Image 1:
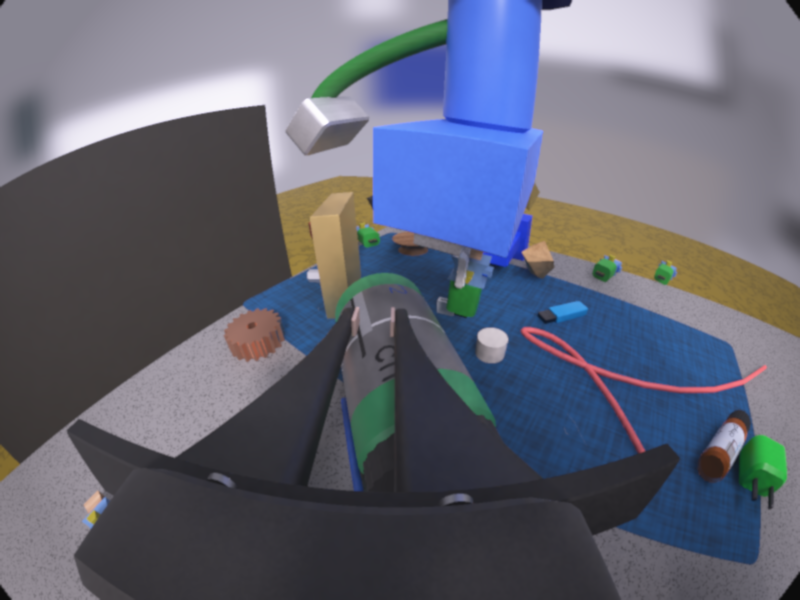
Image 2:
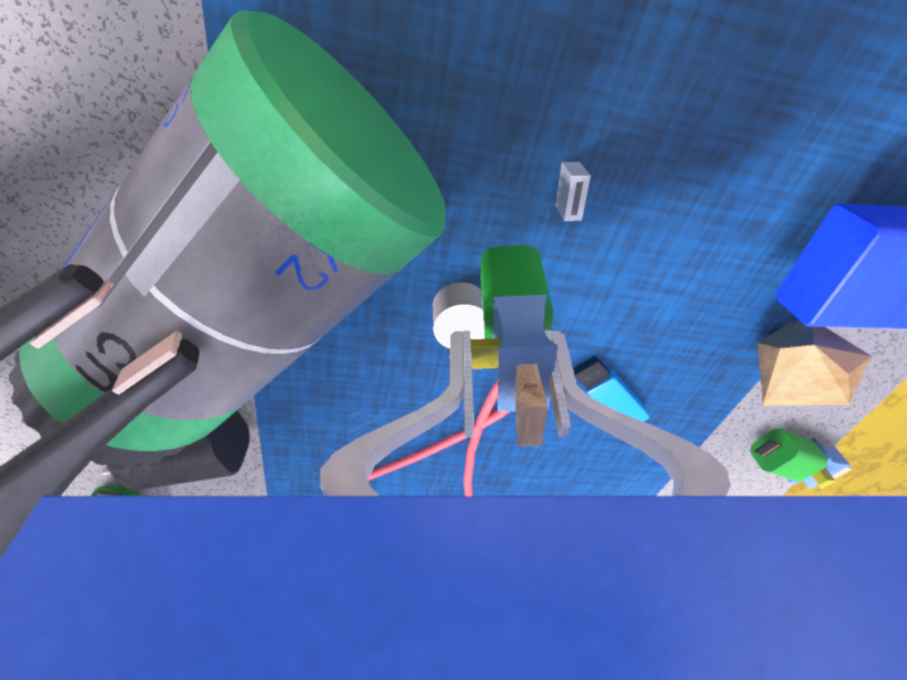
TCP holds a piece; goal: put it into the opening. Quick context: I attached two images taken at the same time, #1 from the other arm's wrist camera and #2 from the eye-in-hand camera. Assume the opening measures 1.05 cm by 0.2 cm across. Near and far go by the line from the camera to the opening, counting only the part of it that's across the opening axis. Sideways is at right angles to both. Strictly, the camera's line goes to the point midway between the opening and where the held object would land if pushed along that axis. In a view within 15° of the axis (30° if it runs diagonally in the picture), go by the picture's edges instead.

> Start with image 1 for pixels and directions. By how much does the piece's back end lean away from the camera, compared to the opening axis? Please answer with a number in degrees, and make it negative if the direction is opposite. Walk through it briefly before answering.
Tip at (460, 315)
50 mm back along its center line: (471, 256)
If it were straight, that would be at (465, 252)
The difference has a component of 2.7 px toward the camera
At about 0.62 px/mm, that's 2.7 / 0.62 = 4.4 mm
Its back end leans asin(4.4 / 50) = 5° that way, so its tip points away from the camera
Answer: -5
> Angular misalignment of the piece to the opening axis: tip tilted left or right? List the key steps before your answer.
Tip at (460, 315)
50 mm back along its center line: (471, 256)
If it were straight, that would be at (465, 252)
The difference has a component of 6.1 px right
At about 1.55 px/mm, that's 6.1 / 1.55 = 3.9 mm
Its back end leans asin(3.9 / 50) = 4° that way, so its tip points left
Answer: left
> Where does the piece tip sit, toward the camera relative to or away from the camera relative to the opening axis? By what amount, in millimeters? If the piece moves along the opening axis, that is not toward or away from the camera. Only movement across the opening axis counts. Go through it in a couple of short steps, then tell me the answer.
Image 1: tip at (460, 315), opening at (446, 300)
Image 2: tip at (507, 258), opening at (576, 198)
Let g be the gap along the axis, d the offset away from image 1's camera, and s the offset to the right in image 1
s ≈ 11.5 mm
In image 1 it looks -10.5 mm out along the axis: 0.84 g + 0.54 d - 0.01 s = -10.5
In image 2 it looks -26.9 mm across the axis (right is positive): 0.92 d - 0.39 s = -26.9
Solving: g = 3.3 mm, d = -24.4 mm
Answer: toward, 24.4 mm
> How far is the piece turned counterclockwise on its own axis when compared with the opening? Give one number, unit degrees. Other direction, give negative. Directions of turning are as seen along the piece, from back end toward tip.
+4
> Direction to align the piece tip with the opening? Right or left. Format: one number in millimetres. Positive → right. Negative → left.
-11.5
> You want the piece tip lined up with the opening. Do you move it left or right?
left
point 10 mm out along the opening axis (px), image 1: (447, 289)
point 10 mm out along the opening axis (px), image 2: (586, 213)
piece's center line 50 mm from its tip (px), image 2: (525, 381)
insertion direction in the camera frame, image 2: [-0.06, -0.65, 0.76]
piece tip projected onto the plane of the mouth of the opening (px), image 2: (506, 253)
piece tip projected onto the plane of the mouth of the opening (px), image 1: (459, 319)
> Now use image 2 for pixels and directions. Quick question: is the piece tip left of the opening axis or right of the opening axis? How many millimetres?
left, 26.3 mm
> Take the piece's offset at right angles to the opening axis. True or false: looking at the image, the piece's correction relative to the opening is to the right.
True
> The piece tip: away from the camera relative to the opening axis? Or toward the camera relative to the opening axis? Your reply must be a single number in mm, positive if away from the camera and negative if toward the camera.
+6.0
